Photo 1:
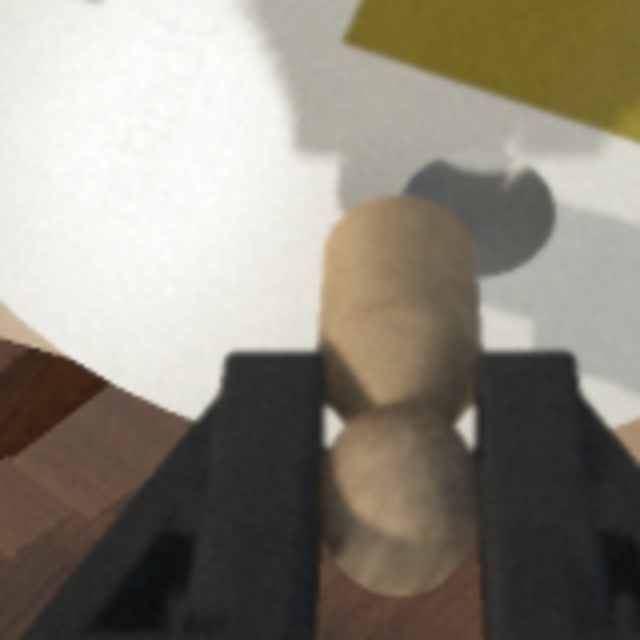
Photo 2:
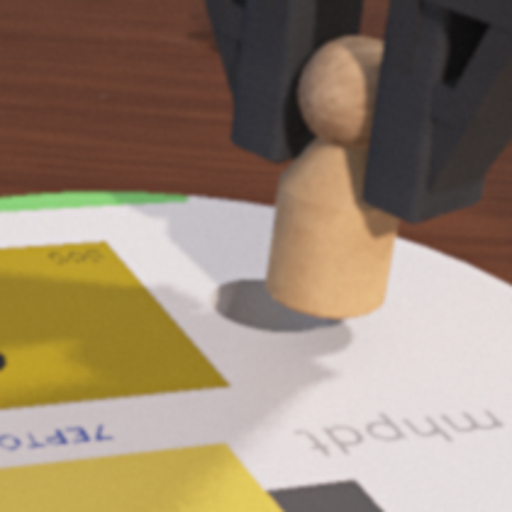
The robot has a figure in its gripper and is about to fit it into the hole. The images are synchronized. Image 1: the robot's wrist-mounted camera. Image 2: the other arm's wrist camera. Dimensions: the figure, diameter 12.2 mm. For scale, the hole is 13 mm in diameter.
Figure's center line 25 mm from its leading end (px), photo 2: (361, 57)
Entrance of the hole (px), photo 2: (271, 304)
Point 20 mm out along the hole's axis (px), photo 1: (491, 422)
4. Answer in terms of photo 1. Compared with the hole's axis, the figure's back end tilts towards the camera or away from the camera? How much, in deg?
Away, 1°
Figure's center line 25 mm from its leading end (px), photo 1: (399, 548)
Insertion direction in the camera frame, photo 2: [-0.11, 0.90, 0.43]
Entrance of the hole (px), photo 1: (476, 215)
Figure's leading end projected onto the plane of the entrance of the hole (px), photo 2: (319, 325)
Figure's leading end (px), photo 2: (324, 295)
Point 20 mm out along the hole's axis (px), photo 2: (295, 122)
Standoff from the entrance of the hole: 3.5 mm
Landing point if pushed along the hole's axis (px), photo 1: (400, 221)
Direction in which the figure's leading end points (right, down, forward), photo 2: [-0.12, 0.90, 0.42]
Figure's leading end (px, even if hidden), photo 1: (400, 252)
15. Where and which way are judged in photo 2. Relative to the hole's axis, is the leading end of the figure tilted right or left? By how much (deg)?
Left, 1°
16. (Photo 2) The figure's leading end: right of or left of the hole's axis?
Right
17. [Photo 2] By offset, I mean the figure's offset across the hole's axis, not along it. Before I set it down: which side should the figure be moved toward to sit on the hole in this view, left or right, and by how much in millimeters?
Left, 5.2 millimeters
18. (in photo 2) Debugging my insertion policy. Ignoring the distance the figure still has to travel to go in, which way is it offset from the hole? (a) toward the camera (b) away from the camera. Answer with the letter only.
a
